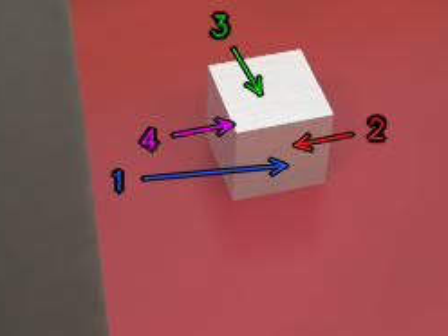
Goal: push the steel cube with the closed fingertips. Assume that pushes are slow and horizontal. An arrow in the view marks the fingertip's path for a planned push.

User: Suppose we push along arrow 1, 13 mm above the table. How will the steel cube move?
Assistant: It slides, and turns counterclockwise by about 50° (seen from above).
